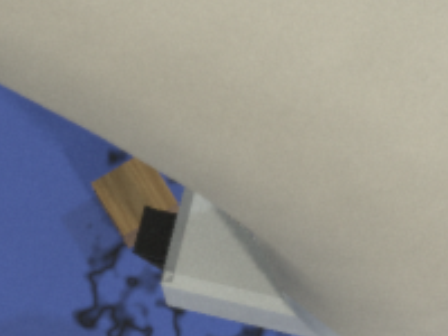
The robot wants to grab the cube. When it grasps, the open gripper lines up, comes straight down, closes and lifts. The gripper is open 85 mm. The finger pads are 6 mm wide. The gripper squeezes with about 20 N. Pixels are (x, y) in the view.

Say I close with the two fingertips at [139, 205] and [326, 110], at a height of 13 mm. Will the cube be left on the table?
Yes.
